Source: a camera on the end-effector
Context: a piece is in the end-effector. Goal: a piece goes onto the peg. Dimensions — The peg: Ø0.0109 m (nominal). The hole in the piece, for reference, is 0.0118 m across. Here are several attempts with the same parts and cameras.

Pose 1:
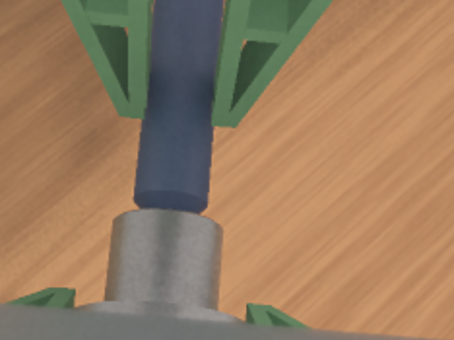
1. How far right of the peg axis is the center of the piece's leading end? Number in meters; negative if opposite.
0.0000
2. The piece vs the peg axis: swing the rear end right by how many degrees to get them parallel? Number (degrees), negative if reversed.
0
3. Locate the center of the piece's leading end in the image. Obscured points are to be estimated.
(168, 225)
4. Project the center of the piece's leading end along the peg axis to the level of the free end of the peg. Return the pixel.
(169, 216)

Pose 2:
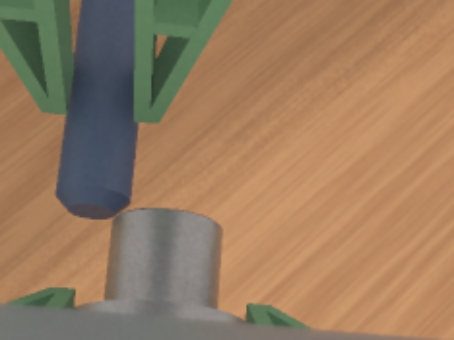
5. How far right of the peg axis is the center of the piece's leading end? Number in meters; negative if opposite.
0.0111
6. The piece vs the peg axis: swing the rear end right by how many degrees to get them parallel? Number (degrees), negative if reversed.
0
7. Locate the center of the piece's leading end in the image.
(167, 225)
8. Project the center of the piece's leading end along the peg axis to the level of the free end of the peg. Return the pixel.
(168, 217)

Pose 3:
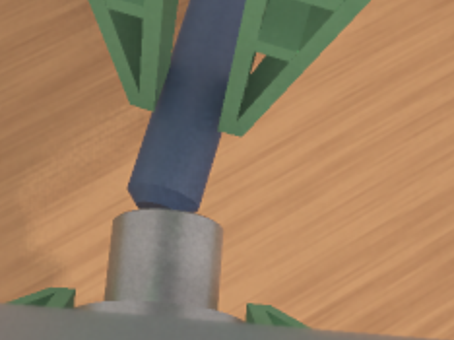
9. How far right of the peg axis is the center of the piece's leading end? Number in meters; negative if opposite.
0.0019
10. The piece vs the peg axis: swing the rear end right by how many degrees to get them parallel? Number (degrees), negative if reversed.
-12
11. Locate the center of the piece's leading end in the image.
(168, 225)
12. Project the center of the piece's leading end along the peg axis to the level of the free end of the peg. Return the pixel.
(171, 215)

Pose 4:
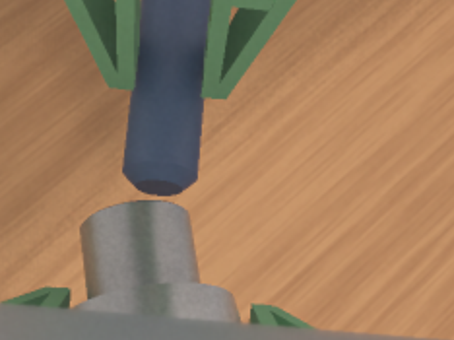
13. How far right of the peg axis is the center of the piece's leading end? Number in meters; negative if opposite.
-0.0029
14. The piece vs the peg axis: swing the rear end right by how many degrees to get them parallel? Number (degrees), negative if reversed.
-13
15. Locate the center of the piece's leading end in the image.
(135, 223)
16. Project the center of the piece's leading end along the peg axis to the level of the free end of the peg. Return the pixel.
(138, 194)

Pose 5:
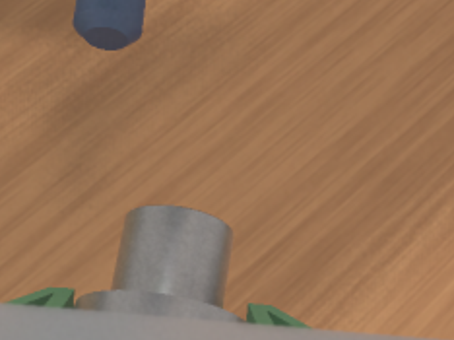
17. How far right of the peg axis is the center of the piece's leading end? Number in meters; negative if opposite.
0.0139
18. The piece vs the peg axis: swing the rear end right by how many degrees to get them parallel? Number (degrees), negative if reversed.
5
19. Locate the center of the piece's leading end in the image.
(179, 226)
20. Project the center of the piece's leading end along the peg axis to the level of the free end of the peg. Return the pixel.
(195, 46)

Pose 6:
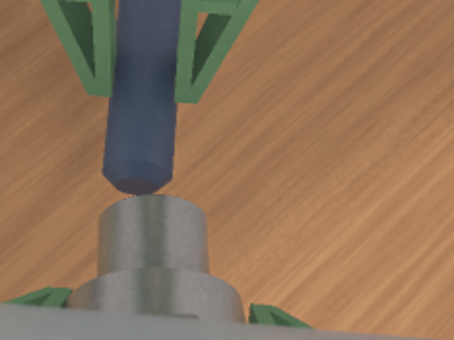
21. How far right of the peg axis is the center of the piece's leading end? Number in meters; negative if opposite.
0.0029
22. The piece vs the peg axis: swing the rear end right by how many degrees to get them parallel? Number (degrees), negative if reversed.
-4
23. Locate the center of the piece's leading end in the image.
(153, 221)
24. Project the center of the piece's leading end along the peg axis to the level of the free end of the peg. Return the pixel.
(156, 178)

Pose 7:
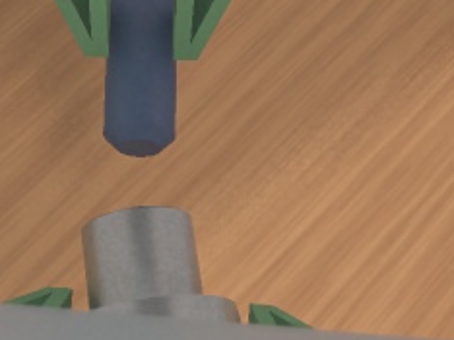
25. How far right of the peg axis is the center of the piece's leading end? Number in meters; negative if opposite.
-0.0001
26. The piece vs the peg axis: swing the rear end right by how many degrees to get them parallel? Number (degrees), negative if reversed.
-8
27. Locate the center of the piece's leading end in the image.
(136, 224)
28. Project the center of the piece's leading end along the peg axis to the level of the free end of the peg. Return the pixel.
(138, 144)

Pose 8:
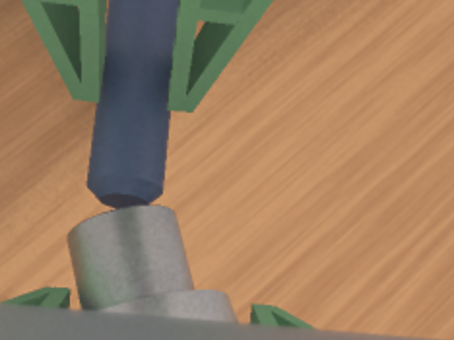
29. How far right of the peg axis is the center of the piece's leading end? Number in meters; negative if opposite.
0.0001
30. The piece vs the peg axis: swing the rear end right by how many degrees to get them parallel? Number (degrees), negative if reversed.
-18
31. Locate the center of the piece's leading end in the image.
(121, 225)
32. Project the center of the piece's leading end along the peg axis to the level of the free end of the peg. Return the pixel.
(123, 208)
